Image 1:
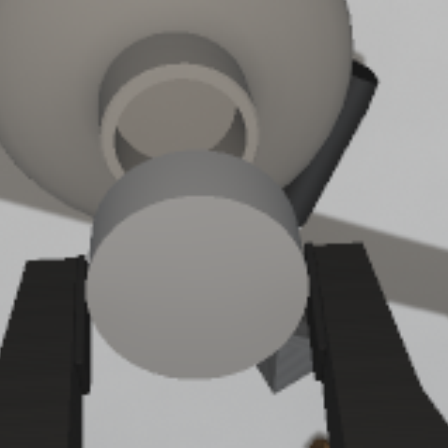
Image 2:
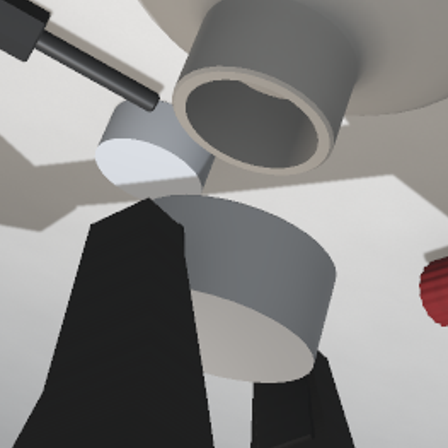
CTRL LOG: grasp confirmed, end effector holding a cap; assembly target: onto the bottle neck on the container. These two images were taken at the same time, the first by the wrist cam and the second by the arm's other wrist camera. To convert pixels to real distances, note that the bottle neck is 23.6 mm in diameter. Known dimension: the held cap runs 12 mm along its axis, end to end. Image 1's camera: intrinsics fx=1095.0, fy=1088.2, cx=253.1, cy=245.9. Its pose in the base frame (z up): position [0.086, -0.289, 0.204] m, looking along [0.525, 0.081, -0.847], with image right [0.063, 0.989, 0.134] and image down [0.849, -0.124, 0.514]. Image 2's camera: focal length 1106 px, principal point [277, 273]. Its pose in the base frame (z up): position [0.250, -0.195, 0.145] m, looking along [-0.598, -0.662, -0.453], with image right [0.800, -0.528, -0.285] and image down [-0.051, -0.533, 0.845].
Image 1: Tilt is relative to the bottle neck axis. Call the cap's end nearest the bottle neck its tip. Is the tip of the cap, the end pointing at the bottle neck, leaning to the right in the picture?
Yes

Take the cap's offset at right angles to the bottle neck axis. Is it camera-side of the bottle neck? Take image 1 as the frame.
No.
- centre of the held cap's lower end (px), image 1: [195, 241]
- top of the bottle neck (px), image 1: [180, 140]
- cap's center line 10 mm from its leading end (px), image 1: [197, 282]
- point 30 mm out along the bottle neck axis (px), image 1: [199, 245]
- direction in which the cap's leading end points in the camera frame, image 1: [-0.07, -0.52, 0.85]
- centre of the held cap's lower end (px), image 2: [233, 250]
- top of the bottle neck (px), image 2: [251, 126]
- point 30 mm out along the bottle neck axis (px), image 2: [181, 312]
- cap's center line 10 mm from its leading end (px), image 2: [212, 320]
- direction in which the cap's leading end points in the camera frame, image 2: [0.25, -0.88, 0.41]
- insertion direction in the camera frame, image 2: [0.28, -0.84, 0.45]
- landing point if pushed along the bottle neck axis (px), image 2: [279, 122]
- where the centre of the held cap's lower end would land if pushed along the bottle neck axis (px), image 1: [182, 169]
